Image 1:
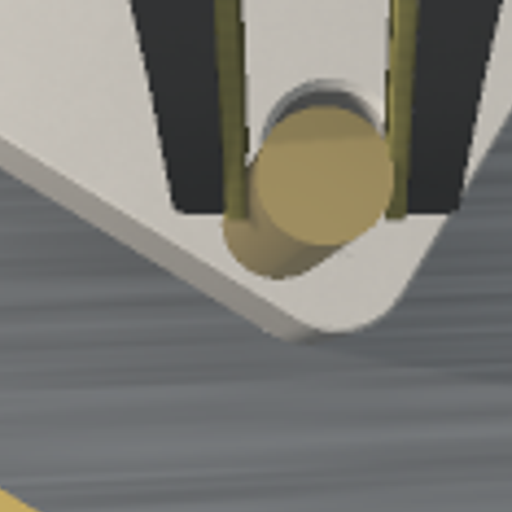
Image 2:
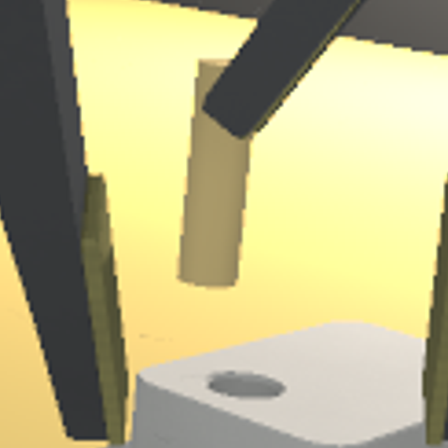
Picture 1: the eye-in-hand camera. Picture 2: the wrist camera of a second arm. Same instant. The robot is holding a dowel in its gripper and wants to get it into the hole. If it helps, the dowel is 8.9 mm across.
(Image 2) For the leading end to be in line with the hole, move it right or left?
right
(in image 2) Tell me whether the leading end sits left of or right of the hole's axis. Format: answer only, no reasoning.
left
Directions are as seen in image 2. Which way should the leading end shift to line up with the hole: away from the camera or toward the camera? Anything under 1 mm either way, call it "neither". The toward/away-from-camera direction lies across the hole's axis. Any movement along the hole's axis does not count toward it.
toward
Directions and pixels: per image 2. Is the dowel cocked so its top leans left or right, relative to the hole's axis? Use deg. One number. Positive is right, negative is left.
0
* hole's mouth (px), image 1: (331,149)
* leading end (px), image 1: (278,223)
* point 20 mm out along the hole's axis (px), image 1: (363,114)
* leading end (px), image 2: (207,280)
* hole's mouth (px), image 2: (244,385)
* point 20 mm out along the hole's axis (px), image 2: (259,251)
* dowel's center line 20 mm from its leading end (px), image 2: (220,143)
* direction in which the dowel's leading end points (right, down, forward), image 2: [-0.11, 0.93, 0.35]
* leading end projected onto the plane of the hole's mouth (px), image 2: (198,366)
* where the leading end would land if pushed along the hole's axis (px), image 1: (263,238)
